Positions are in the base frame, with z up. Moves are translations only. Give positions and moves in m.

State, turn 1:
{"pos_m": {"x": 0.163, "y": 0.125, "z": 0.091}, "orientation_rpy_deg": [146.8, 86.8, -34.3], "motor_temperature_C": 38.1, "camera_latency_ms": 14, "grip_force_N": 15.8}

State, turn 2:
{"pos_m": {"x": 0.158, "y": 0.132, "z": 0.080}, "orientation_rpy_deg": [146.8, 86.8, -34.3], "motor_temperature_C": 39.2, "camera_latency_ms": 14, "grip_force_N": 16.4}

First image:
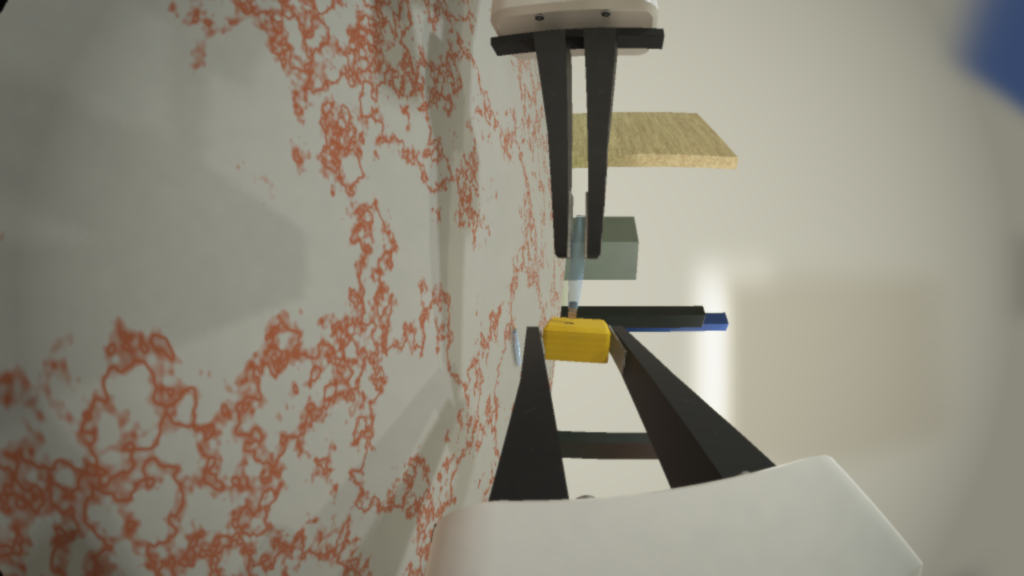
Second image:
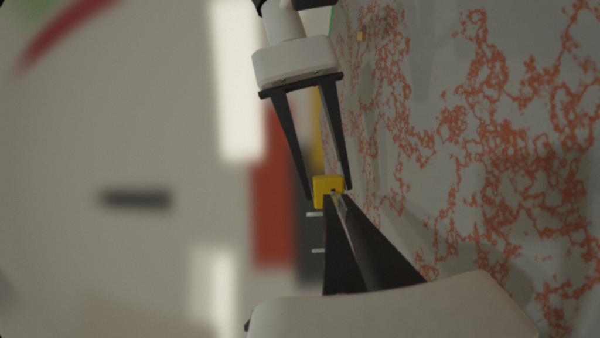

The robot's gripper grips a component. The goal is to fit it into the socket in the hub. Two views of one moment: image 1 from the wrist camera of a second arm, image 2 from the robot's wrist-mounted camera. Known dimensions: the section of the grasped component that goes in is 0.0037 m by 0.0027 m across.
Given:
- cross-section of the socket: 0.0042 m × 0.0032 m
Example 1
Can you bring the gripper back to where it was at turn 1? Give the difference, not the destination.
{"x": 0.005, "y": -0.007, "z": 0.011}

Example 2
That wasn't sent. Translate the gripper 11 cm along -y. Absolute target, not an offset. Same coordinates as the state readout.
{"x": 0.158, "y": 0.022, "z": 0.080}

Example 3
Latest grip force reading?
16.4 N
